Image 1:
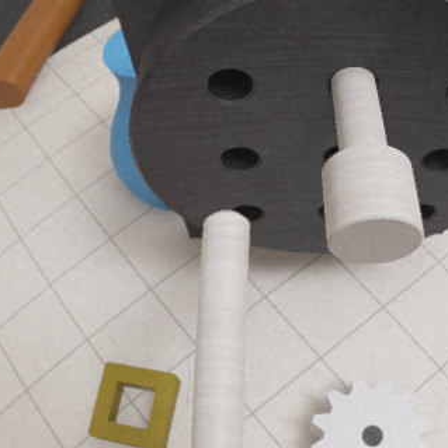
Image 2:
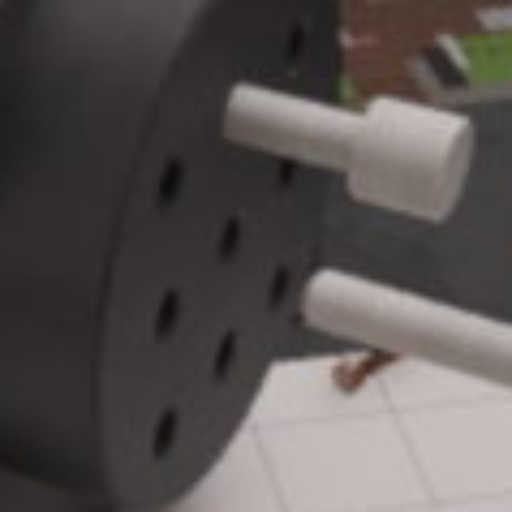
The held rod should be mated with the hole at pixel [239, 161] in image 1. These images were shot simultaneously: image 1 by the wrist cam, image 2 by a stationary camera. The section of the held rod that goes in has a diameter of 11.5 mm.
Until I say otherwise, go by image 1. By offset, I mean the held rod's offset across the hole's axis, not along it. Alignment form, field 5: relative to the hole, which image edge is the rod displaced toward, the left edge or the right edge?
Left edge

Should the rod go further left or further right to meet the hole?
right

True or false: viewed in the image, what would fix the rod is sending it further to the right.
True

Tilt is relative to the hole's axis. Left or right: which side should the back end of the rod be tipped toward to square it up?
Right

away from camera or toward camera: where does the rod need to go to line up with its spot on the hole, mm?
away from camera, 16.5 mm
